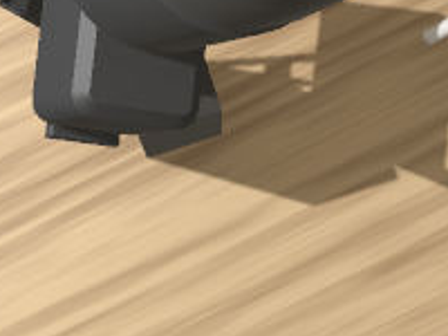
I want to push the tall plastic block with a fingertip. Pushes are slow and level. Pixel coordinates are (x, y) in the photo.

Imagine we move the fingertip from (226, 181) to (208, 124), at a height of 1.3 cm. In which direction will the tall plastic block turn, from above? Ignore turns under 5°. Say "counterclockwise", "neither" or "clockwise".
counterclockwise
